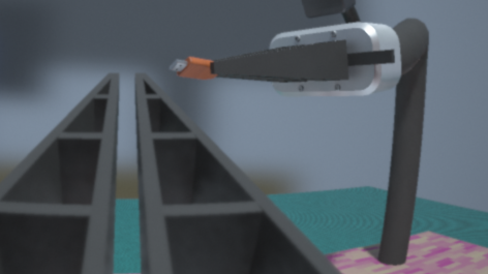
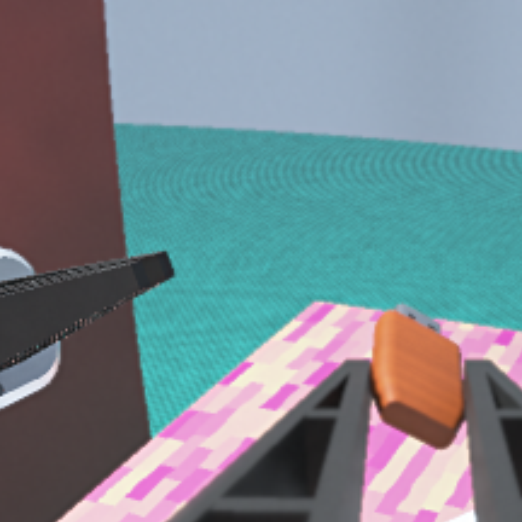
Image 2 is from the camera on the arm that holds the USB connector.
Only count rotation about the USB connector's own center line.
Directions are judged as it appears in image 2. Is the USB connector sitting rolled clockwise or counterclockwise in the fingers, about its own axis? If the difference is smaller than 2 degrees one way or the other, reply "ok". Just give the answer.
clockwise

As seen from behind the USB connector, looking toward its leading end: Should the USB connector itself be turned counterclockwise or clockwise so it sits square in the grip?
counterclockwise

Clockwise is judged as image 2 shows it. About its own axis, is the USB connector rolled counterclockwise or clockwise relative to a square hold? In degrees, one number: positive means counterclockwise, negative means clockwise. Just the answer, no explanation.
-31
